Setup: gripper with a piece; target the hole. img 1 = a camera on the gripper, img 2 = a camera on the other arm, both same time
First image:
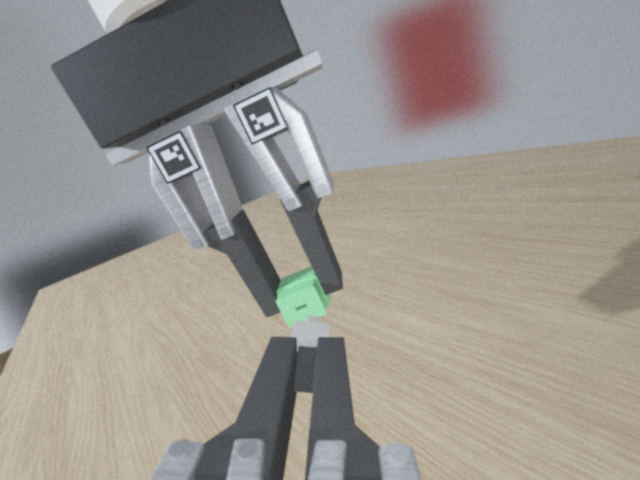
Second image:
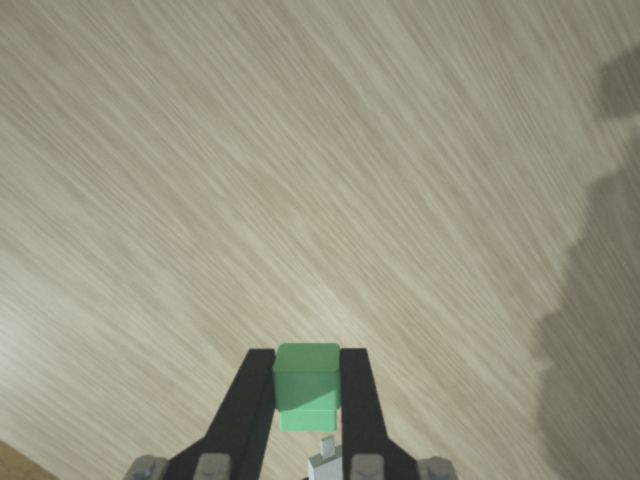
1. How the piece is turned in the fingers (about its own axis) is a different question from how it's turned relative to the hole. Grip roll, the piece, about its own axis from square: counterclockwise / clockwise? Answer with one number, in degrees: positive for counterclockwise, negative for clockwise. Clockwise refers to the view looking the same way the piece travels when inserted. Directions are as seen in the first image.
-5

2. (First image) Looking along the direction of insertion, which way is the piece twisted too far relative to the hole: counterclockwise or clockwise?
clockwise

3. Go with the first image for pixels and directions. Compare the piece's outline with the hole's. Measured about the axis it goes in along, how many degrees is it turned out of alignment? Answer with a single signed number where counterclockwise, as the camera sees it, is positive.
-27 degrees

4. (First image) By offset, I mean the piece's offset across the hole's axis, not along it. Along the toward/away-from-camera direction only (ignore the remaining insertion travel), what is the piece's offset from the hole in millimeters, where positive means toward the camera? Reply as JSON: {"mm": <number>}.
{"mm": 2}

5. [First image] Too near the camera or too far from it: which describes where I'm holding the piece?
Too near the camera.
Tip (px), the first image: [313, 317]
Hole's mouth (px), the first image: [301, 307]
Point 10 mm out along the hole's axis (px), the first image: [299, 318]
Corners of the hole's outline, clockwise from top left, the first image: [294, 308], [306, 303], [307, 307], [296, 311]
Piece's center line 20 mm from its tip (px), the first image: [309, 343]
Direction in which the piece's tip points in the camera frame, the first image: [0.03, -0.29, 0.96]
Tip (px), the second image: [327, 437]
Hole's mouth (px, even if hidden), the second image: [309, 415]
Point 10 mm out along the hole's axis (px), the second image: [310, 438]
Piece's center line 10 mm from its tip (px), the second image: [328, 460]
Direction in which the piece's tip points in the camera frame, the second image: [-0.02, -0.97, -0.23]
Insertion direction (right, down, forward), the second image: [-0.02, -0.97, -0.23]
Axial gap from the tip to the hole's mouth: 11 mm
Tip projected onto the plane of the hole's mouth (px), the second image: [327, 412]
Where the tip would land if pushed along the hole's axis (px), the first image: [314, 305]

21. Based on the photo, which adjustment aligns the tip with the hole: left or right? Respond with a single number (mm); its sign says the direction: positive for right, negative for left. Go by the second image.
-6

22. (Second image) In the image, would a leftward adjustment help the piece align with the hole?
Yes
